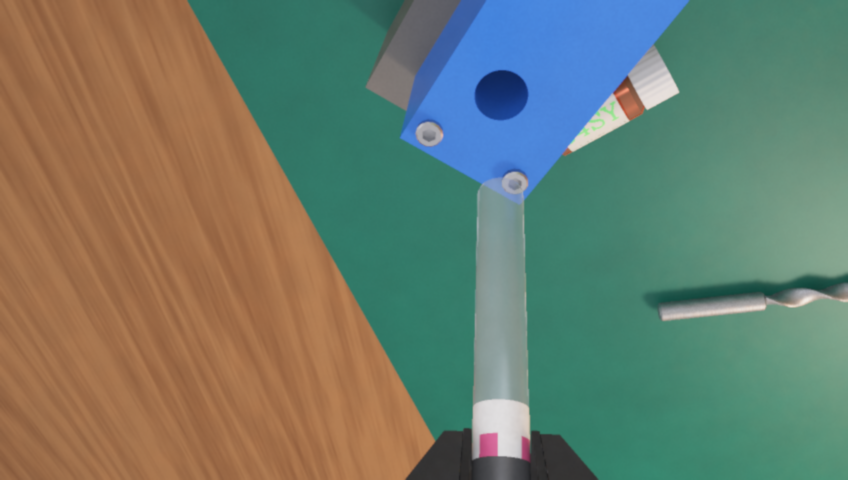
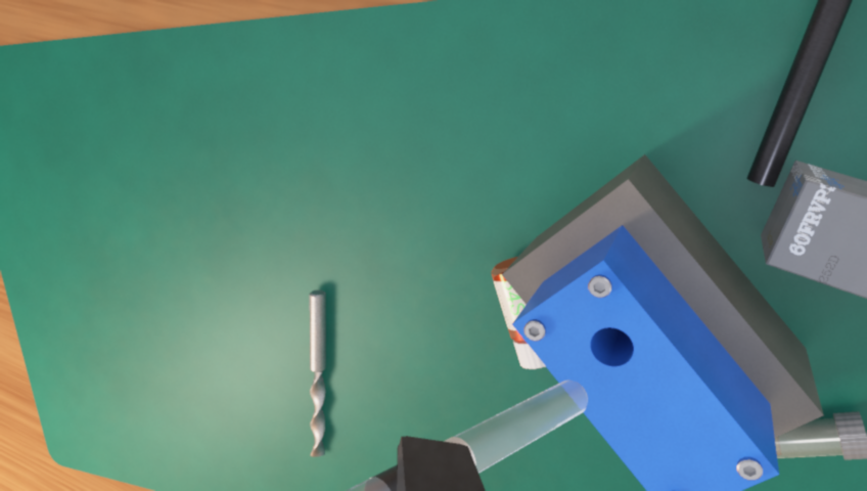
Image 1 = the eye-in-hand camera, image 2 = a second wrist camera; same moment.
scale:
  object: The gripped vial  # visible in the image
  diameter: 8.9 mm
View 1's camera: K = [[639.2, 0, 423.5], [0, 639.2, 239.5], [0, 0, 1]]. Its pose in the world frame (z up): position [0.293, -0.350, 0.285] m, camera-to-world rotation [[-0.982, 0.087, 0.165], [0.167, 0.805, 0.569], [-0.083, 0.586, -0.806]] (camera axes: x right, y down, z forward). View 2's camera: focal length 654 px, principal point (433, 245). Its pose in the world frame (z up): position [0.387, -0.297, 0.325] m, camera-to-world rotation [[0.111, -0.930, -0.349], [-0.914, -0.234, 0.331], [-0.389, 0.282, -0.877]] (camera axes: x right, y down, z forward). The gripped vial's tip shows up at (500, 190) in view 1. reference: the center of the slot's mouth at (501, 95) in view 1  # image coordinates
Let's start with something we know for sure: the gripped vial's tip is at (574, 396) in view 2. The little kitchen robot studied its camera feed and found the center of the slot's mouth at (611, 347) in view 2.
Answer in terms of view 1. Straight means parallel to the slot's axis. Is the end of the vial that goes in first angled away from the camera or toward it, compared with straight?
toward
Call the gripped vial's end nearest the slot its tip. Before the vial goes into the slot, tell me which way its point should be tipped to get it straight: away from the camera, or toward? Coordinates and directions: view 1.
Away
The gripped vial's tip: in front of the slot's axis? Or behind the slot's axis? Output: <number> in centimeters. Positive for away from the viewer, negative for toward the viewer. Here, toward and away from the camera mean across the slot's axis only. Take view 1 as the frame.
0.46
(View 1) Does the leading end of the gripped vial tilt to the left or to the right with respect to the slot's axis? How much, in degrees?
Right, 1°
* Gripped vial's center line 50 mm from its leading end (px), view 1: (501, 448)
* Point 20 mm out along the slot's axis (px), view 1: (502, 133)
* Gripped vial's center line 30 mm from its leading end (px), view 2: (500, 435)
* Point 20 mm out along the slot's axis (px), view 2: (600, 377)
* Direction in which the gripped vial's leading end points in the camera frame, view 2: [0.70, -0.13, 0.71]
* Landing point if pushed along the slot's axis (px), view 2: (597, 339)
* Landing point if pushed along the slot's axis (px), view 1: (498, 113)
